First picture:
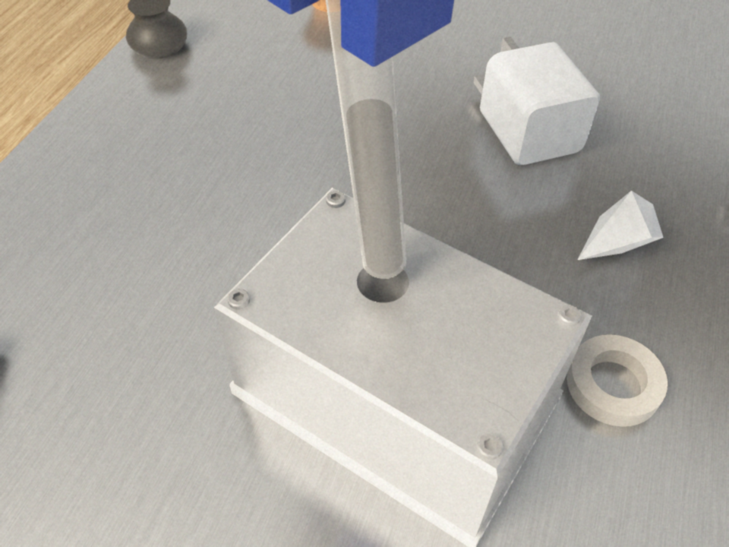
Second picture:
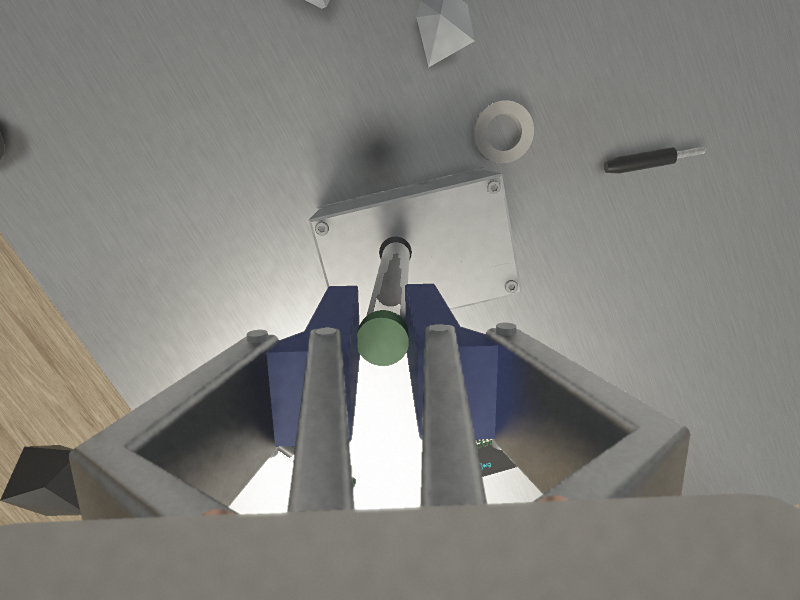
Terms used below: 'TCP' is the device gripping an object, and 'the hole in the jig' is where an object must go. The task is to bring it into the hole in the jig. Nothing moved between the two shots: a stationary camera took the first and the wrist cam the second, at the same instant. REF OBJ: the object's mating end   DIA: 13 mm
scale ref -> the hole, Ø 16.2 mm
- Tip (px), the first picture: (384, 263)
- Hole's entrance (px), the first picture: (382, 281)
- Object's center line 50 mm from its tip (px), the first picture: (371, 133)
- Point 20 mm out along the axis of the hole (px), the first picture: (384, 238)
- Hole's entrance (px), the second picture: (395, 252)
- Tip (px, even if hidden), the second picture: (396, 255)
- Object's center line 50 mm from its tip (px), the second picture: (391, 287)
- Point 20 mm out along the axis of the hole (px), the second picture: (396, 260)
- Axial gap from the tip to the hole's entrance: 8.6 mm
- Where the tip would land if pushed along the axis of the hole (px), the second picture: (395, 251)
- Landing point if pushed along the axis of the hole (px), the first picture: (383, 281)
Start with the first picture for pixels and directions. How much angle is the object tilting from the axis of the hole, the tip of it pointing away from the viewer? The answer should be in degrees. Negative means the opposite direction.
-0.4
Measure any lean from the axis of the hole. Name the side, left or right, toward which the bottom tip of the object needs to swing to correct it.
left
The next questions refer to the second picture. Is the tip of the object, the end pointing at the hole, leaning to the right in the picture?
Yes
